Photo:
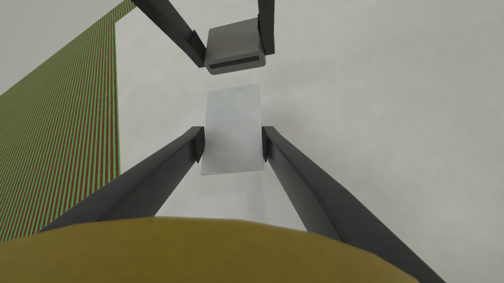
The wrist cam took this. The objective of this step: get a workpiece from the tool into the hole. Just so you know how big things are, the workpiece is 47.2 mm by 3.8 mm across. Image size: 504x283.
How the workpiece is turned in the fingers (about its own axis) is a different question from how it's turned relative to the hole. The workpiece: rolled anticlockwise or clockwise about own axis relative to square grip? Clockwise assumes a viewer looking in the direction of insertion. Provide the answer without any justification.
Anticlockwise
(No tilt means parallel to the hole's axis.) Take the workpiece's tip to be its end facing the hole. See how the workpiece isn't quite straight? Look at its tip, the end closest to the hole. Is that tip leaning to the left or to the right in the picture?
Left
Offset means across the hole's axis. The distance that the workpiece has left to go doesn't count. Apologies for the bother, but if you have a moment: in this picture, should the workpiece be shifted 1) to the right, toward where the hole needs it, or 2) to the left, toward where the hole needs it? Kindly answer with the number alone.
2
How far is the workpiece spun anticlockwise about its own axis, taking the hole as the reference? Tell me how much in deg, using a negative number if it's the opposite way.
-2
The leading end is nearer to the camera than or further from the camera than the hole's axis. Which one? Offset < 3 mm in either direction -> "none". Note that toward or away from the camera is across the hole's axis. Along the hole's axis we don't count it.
none
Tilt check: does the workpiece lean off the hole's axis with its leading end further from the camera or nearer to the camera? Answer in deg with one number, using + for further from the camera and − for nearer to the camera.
4
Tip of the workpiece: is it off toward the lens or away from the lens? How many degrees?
Away from the lens, 4°
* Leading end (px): (233, 88)
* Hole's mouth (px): (233, 62)
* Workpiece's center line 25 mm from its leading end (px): (232, 112)
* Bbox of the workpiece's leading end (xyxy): [207, 82, 259, 94]
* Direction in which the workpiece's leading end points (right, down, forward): [-0.03, -0.90, 0.43]
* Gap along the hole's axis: 28.3 mm
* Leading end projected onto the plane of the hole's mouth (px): (235, 64)
